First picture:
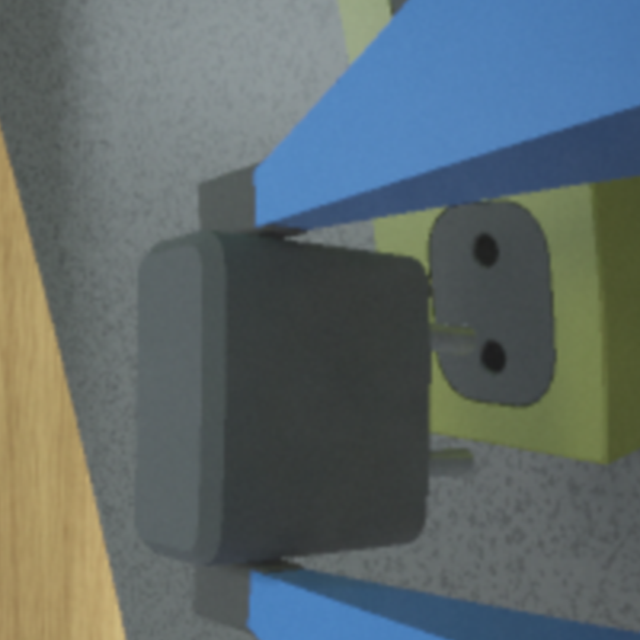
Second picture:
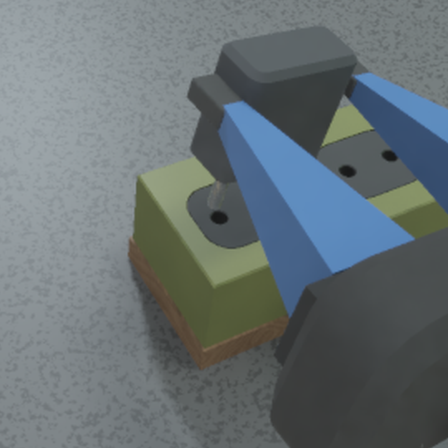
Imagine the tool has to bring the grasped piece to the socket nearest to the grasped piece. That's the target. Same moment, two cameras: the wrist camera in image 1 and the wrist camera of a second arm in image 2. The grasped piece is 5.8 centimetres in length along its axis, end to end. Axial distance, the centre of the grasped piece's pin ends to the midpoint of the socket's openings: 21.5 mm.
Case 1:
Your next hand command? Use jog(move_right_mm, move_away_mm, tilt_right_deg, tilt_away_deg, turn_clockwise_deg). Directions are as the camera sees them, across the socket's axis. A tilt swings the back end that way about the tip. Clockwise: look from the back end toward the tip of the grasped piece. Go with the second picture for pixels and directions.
jog(2.6, 16.4, -8, -7, 5)

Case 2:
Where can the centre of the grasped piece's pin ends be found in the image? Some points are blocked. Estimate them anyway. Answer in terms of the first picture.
x=467, y=400

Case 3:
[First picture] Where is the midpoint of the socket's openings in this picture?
x=489, y=304

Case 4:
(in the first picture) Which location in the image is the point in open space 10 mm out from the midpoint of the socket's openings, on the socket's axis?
x=455, y=311

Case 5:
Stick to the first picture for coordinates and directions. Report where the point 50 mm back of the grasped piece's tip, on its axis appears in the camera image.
x=216, y=398

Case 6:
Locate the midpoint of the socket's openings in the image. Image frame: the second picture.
x=243, y=208

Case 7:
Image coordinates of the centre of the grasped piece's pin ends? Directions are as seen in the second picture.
x=237, y=198

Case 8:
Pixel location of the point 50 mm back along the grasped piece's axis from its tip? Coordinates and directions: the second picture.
x=285, y=69

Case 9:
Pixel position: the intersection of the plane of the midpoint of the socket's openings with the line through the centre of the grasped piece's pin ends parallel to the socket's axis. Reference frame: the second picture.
x=229, y=243

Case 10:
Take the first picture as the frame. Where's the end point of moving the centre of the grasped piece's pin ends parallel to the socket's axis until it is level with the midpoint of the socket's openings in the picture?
x=542, y=377

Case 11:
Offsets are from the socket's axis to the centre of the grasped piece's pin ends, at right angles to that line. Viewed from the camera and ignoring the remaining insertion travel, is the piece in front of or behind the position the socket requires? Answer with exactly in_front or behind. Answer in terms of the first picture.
in_front

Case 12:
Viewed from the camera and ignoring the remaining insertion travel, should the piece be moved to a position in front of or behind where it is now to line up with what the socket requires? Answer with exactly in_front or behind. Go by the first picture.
behind
